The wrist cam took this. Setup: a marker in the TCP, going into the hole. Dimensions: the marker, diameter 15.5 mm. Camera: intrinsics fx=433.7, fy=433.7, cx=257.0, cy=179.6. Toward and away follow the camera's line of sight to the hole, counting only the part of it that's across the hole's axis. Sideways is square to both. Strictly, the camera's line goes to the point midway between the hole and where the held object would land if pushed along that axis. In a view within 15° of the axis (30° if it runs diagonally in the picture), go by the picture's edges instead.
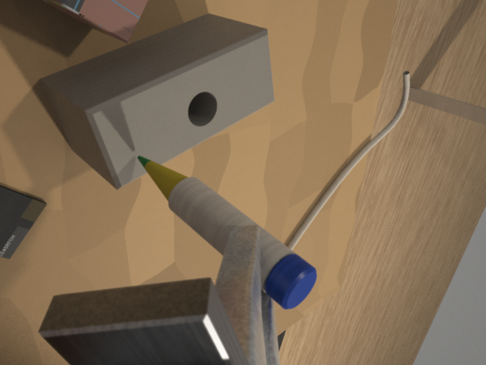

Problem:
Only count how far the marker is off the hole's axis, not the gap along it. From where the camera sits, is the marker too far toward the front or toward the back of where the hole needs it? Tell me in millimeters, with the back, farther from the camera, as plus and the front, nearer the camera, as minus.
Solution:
-18 mm
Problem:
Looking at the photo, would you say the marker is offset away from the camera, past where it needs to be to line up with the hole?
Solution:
No
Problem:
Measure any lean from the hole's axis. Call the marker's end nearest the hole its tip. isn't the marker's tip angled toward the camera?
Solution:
yes
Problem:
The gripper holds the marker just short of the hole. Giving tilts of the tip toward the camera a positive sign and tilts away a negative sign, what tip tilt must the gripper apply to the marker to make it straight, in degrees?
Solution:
-6°
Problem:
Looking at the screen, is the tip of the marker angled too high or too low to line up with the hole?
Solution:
Too high
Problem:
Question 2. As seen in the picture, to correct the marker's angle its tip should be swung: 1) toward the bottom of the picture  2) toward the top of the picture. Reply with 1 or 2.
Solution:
1
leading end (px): (139, 157)
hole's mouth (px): (202, 109)
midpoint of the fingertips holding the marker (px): (251, 247)
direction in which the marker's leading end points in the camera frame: [-0.69, -0.48, 0.54]
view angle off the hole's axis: 41°
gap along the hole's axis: 2 mm
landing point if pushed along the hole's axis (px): (136, 155)
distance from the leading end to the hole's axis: 37 mm
